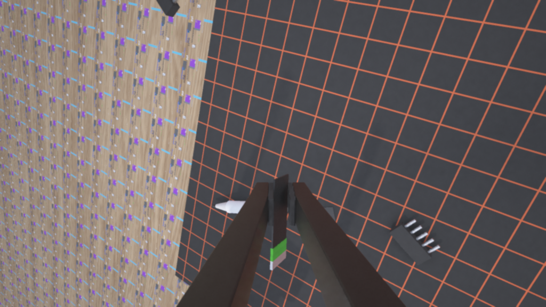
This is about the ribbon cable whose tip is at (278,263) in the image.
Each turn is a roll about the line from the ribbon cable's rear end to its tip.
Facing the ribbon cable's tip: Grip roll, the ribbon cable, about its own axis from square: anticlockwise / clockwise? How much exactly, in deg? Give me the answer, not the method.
anticlockwise, 29 degrees
